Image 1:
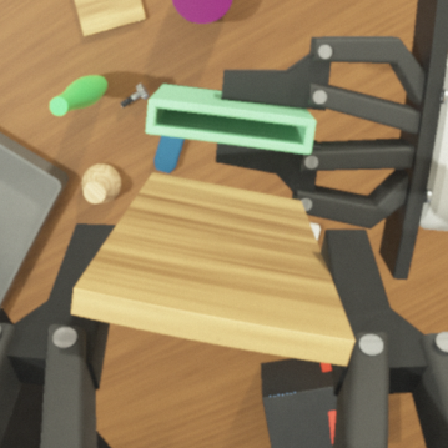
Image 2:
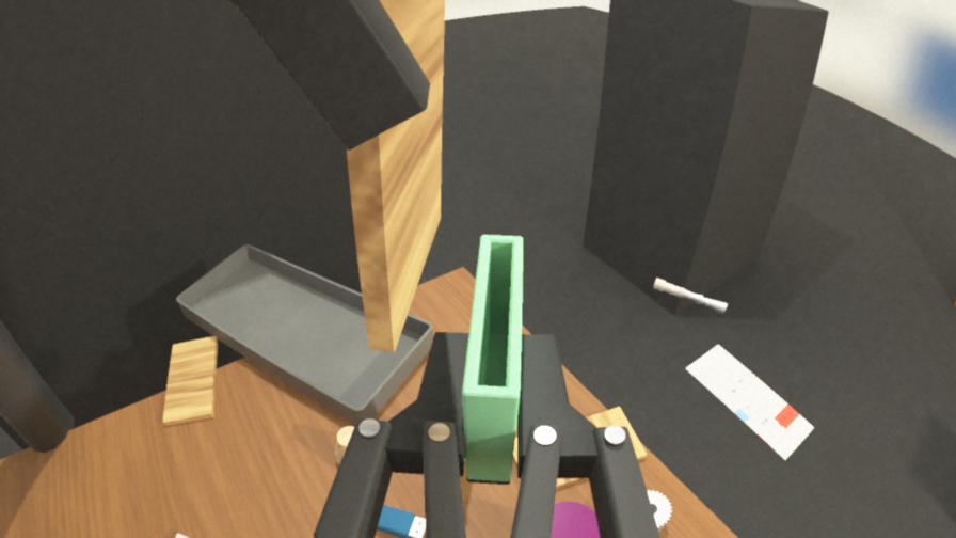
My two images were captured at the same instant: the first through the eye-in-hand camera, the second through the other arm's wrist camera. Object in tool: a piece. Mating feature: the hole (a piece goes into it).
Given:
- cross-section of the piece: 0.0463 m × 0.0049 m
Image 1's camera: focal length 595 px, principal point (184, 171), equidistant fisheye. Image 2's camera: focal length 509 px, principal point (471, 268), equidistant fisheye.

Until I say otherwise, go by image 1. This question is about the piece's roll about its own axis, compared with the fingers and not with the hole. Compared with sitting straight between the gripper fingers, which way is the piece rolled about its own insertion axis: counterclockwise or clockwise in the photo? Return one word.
clockwise
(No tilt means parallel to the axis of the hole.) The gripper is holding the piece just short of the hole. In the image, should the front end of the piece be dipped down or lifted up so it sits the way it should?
up
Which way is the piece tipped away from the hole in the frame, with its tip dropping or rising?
dropping
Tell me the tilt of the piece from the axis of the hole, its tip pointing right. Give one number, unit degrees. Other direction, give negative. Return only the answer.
1
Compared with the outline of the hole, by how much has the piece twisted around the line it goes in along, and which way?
Clockwise, 3°.
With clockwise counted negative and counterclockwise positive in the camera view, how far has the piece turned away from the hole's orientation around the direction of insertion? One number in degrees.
-3°
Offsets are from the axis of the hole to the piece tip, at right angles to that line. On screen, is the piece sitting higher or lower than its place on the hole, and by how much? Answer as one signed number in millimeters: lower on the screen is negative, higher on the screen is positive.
-20 mm
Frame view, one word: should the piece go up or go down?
up
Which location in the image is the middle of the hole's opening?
(230, 126)
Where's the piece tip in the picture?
(225, 194)
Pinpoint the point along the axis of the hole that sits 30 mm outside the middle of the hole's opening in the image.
(230, 148)
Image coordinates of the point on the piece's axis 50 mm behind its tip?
(220, 247)
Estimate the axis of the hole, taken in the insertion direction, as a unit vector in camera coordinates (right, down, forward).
[0.07, -0.26, 0.96]
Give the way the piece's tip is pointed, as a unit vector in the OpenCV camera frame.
[0.09, -0.20, 0.98]
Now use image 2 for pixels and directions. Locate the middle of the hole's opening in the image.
(497, 302)
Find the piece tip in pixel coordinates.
(409, 274)
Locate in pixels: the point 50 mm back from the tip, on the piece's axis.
(404, 48)
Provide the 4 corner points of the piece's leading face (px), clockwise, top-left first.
(421, 217), (440, 219), (394, 353), (369, 349)
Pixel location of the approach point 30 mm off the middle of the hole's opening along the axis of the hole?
(500, 189)
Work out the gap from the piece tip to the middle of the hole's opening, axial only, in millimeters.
8 mm
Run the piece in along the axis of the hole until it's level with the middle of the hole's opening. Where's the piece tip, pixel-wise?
(413, 301)
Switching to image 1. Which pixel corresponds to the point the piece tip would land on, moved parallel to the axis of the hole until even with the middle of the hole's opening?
(225, 186)
